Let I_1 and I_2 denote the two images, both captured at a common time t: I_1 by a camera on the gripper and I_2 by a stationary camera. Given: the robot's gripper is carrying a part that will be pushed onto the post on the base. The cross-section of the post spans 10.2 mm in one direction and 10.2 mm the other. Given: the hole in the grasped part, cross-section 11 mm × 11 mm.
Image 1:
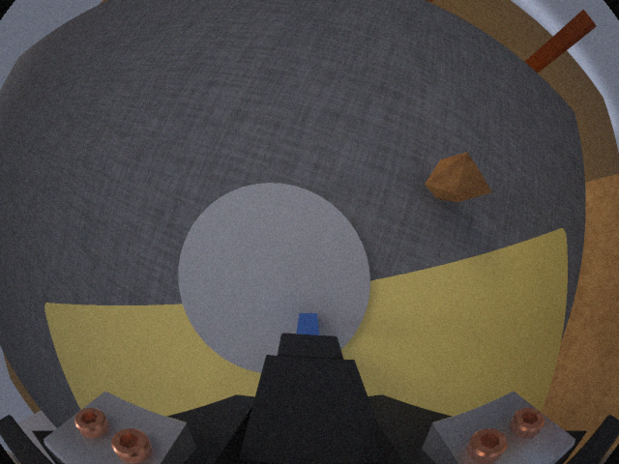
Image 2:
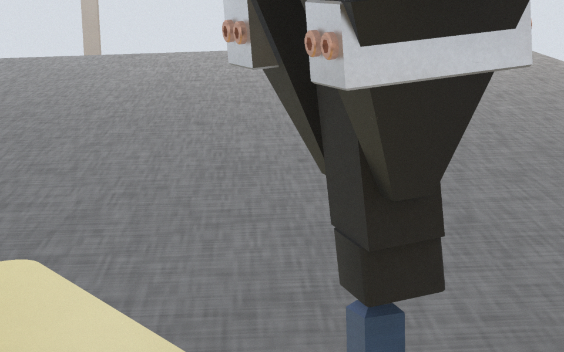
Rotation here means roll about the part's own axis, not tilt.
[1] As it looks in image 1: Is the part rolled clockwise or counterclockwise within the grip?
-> clockwise

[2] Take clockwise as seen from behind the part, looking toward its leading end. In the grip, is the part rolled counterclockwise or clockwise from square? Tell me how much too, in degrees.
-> clockwise, 5 degrees

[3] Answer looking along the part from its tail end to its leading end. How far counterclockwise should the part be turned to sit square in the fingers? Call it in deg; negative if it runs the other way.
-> +5

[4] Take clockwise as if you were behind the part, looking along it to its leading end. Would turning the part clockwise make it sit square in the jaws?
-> no
